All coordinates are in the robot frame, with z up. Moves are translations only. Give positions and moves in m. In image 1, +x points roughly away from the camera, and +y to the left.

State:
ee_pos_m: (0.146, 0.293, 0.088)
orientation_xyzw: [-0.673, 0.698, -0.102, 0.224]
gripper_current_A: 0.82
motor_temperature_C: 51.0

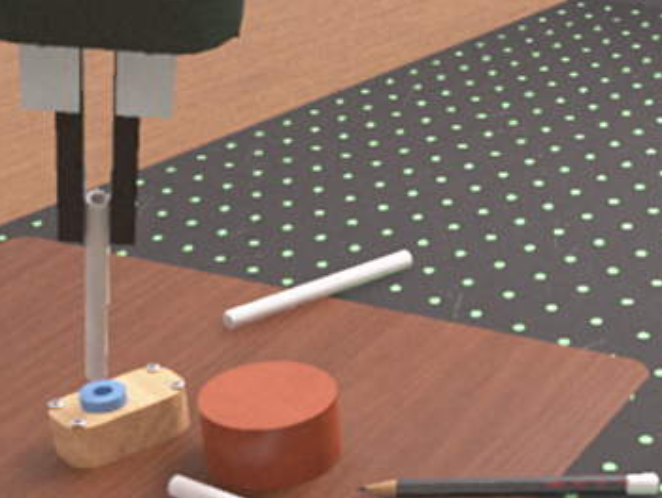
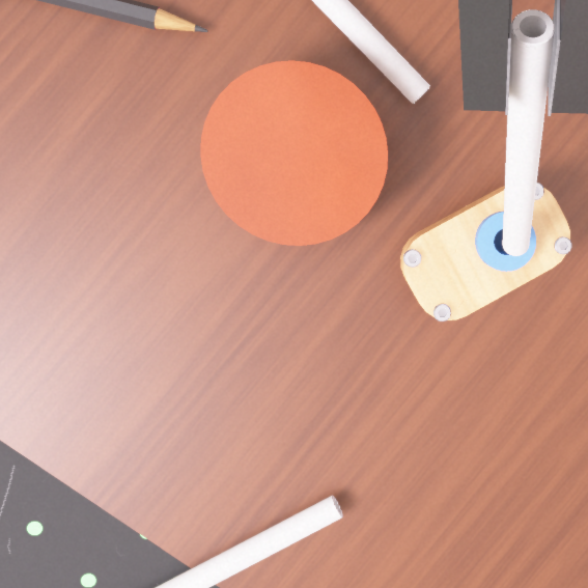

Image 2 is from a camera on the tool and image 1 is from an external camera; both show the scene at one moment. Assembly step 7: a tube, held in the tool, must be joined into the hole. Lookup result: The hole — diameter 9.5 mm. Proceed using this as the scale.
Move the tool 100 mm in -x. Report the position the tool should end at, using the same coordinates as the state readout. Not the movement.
(0.046, 0.293, 0.088)
